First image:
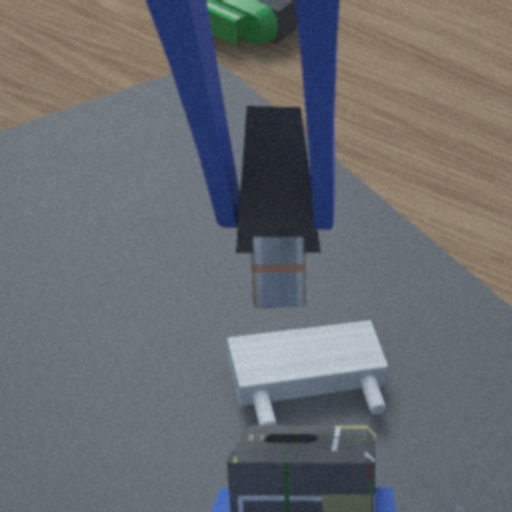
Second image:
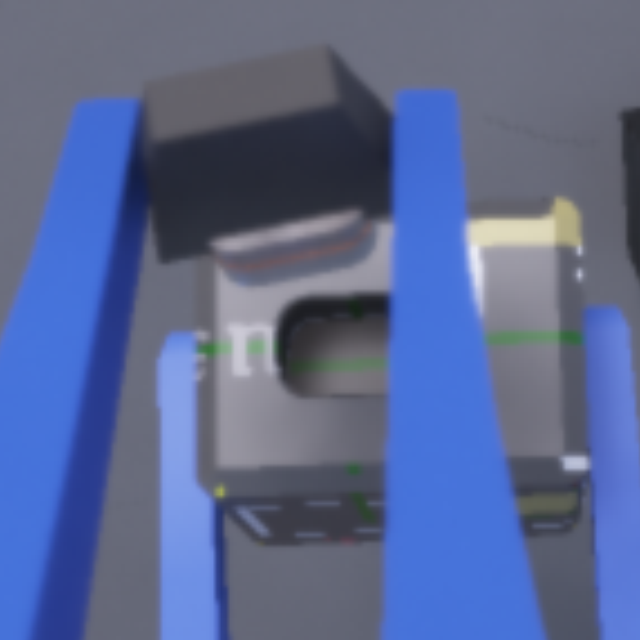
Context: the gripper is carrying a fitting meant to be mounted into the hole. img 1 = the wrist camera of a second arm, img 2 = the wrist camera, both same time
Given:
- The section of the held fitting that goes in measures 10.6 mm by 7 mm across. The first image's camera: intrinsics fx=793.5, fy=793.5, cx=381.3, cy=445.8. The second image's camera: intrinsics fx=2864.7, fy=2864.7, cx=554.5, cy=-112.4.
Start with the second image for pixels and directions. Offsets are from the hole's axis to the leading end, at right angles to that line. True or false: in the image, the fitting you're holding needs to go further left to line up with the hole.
False
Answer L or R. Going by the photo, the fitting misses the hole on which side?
L
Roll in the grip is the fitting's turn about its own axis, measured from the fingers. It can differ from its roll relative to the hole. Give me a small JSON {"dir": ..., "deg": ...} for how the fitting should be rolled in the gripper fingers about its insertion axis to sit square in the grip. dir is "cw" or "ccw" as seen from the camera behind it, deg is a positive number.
{"dir": "cw", "deg": 10}
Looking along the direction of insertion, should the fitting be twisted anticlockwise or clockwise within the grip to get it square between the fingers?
clockwise
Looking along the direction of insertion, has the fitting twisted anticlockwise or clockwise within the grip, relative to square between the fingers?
anticlockwise
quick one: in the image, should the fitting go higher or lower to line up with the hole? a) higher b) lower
b
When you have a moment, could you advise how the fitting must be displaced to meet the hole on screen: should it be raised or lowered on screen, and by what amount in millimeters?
Lowered, 3.6 mm
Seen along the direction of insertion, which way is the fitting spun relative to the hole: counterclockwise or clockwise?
It's spun counterclockwise.
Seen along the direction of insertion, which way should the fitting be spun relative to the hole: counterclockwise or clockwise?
It should be spun clockwise.
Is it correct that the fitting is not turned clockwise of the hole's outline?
Yes
